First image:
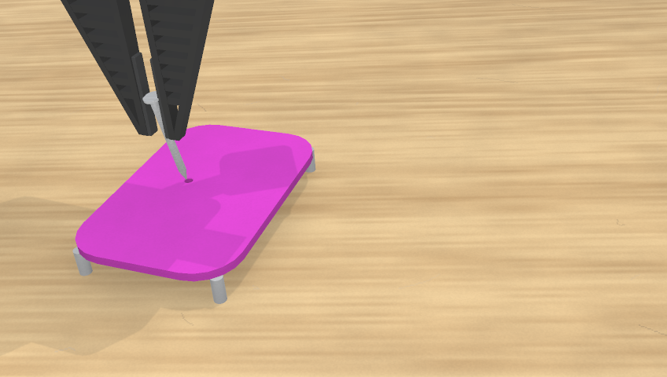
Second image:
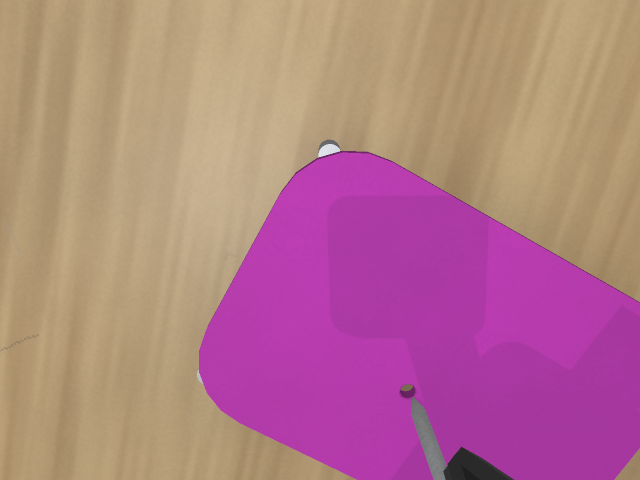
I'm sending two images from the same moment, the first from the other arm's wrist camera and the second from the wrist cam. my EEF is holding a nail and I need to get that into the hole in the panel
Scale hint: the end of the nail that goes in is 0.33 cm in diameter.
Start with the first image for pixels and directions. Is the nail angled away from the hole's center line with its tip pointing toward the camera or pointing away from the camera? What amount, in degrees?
Away, 4°

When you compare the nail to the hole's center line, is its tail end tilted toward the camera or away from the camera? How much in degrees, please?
Toward, 4°

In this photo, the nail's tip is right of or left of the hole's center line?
Left

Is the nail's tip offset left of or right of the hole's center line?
Left

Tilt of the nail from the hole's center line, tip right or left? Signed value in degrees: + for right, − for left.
9

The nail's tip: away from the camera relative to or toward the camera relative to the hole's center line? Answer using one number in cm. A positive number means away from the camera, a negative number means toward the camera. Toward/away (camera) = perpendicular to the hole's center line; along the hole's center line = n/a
-0.09

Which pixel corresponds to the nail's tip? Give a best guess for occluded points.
[186, 179]

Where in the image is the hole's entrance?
[188, 180]

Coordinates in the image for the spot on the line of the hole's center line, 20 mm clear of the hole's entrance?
[180, 139]

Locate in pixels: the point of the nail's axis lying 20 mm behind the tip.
[170, 141]

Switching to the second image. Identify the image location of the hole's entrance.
[408, 392]

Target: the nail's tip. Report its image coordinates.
[413, 397]

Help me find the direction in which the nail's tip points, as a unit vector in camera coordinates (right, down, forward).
[-0.09, -0.41, 0.91]

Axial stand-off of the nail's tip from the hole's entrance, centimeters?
0.13 cm

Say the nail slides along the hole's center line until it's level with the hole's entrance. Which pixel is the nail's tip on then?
[412, 394]

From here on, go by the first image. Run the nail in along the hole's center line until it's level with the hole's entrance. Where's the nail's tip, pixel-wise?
[186, 181]

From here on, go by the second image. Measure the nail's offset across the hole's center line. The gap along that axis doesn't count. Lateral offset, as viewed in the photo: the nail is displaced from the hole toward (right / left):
Right
